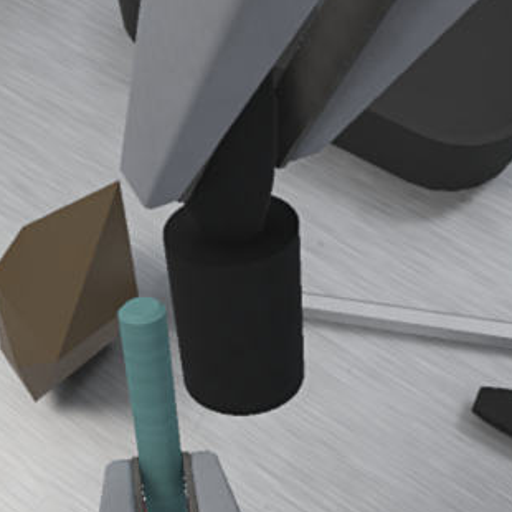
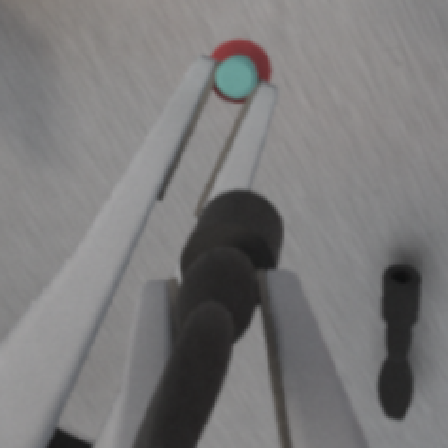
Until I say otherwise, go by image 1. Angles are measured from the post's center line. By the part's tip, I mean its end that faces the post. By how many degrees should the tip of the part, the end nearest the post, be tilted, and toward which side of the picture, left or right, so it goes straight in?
2° to the left
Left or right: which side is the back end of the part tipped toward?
Left
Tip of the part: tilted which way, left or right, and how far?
2° to the right
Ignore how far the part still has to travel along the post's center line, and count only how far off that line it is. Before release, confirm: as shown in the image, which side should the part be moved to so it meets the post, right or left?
Left
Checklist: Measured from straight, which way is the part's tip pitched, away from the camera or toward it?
The tip is pitched 7° away from the camera.
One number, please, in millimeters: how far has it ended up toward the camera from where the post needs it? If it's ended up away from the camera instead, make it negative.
+20 mm
